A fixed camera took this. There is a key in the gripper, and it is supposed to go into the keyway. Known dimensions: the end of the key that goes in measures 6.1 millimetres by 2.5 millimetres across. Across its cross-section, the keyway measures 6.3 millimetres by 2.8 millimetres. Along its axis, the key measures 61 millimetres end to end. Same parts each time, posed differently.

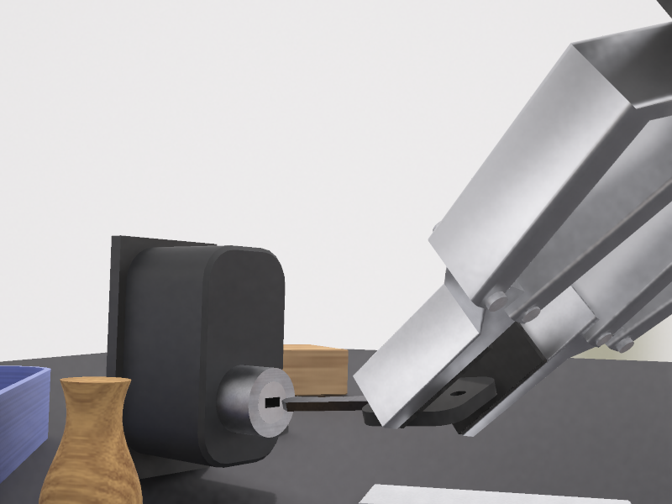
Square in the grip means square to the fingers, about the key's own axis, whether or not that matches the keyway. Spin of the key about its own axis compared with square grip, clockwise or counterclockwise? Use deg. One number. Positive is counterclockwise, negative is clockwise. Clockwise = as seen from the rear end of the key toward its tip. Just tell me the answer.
23
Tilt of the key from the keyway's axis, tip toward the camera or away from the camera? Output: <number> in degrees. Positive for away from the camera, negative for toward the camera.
-2
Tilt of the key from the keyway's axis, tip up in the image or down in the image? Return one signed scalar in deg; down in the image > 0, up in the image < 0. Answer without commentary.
6
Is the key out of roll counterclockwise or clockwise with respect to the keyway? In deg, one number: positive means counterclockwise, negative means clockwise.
14
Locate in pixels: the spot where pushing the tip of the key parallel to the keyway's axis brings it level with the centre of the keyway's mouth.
[266, 401]

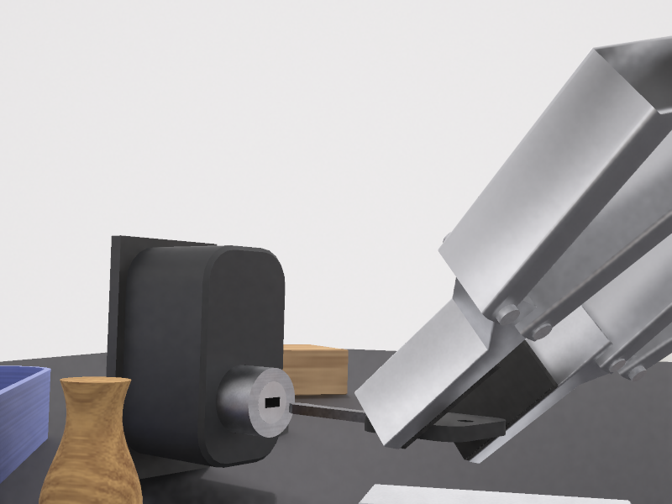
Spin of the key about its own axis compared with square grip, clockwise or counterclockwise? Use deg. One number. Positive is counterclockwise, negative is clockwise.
11
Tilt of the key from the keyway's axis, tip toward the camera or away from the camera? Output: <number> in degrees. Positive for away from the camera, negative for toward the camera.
1
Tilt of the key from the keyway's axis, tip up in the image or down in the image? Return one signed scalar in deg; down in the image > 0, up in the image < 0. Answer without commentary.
0
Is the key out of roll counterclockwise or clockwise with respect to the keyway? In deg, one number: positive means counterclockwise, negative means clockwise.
-1
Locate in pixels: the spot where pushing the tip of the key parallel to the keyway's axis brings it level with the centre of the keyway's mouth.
[260, 403]

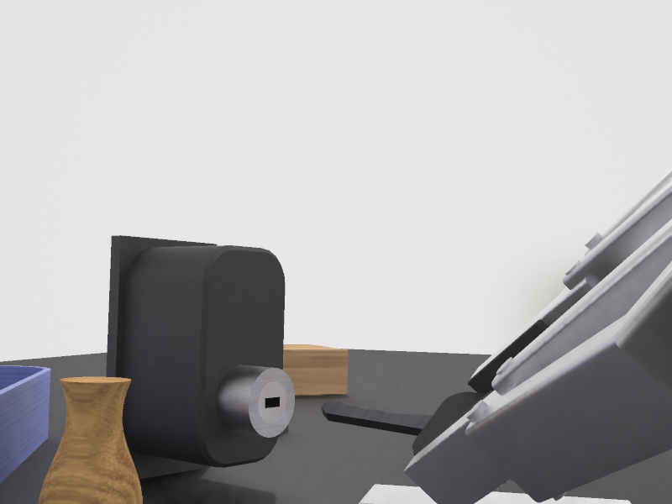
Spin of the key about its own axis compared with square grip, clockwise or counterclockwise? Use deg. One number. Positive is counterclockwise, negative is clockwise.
0
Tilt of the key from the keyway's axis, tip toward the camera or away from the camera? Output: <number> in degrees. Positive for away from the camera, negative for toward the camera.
-5
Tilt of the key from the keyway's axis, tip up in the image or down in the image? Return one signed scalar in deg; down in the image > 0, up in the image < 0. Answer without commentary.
-2
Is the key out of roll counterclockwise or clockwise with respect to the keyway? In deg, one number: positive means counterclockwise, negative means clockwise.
30
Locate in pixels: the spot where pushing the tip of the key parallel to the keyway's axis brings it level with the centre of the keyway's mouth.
[272, 402]

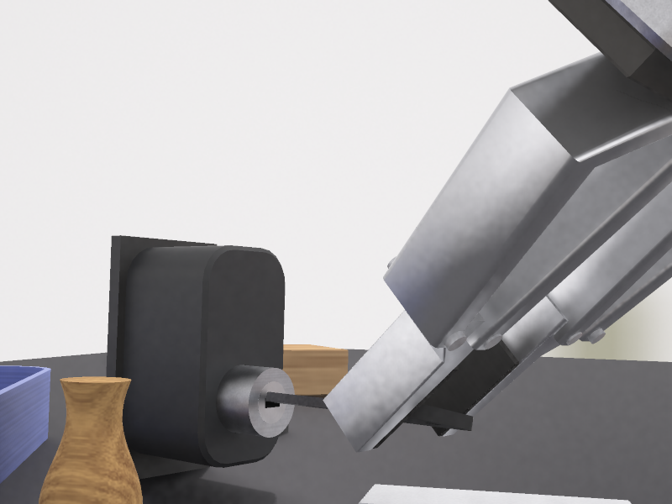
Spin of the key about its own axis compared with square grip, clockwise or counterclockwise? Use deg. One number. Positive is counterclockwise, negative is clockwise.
-11
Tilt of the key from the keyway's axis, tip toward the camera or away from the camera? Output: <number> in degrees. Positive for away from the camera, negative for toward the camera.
0
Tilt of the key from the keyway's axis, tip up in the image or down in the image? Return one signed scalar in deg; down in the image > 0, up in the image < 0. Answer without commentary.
0
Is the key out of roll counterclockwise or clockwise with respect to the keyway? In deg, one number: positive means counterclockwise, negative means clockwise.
-11
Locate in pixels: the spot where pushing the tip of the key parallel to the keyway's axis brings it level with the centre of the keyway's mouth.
[267, 396]

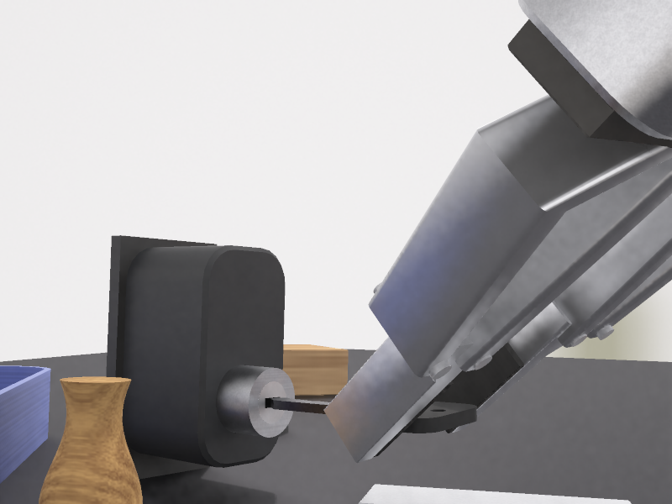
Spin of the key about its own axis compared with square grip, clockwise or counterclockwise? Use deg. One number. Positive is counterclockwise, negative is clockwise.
-2
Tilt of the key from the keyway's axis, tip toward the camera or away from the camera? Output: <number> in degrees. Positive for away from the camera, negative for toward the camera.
-1
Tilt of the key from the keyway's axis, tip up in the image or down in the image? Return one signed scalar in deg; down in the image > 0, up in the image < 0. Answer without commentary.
1
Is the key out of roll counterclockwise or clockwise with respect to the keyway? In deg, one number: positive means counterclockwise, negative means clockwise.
3
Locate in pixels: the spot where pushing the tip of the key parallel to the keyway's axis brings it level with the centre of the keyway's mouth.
[272, 402]

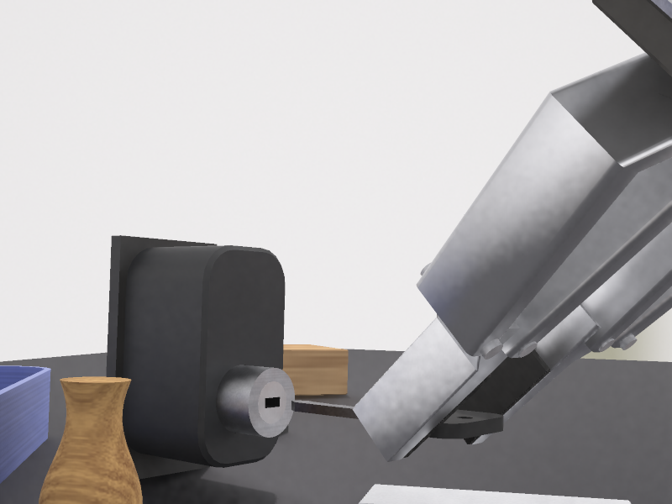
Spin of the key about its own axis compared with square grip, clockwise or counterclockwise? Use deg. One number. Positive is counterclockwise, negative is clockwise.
0
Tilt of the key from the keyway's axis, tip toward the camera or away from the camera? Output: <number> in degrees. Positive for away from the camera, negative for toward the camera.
0
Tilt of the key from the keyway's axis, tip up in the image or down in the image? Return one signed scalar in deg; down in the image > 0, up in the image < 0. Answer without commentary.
0
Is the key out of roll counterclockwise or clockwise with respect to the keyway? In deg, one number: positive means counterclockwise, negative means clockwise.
0
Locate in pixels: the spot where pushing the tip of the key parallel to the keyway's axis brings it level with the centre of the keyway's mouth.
[272, 402]

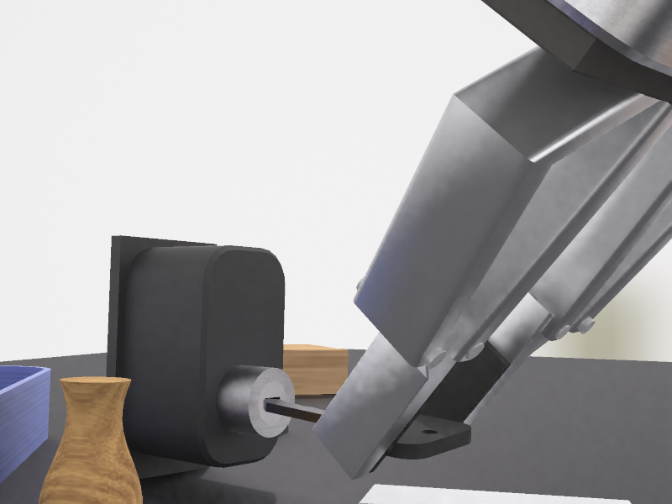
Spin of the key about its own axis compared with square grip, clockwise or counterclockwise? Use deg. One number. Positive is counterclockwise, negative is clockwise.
0
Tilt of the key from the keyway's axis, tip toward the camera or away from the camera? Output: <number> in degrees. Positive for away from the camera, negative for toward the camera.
1
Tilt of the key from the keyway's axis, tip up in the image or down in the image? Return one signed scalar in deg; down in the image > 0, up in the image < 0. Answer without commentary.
-4
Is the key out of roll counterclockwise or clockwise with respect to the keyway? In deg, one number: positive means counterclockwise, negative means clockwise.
5
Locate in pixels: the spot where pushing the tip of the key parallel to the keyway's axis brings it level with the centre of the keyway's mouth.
[256, 402]

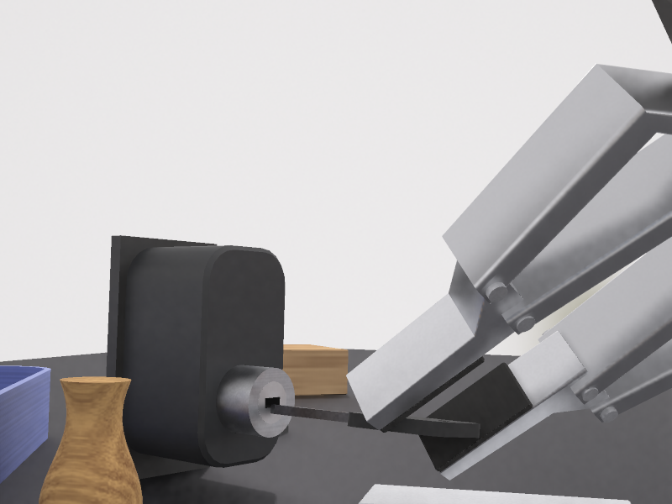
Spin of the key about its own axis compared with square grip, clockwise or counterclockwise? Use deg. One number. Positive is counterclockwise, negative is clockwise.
20
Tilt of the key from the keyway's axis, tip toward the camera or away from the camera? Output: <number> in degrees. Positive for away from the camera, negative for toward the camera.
-3
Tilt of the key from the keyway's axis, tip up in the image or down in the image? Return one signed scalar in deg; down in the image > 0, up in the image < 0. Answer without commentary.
0
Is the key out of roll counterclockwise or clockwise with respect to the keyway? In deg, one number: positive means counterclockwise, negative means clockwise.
-7
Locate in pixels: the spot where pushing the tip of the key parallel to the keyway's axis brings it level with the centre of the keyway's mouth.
[272, 408]
